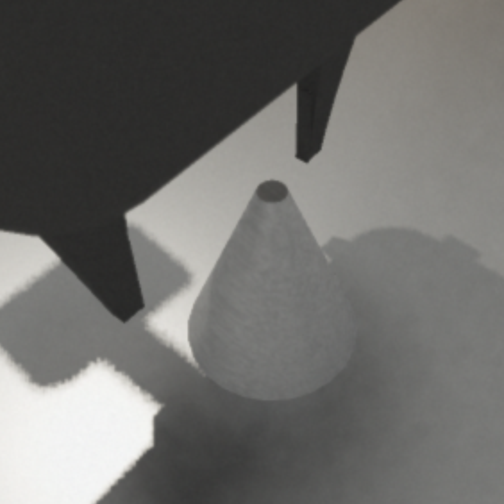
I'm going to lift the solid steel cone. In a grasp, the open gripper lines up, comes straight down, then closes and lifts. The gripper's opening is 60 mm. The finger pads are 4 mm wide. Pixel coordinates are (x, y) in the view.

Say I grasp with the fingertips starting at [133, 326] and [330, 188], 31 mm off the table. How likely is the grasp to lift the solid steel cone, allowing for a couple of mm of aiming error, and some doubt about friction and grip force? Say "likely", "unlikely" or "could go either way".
could go either way
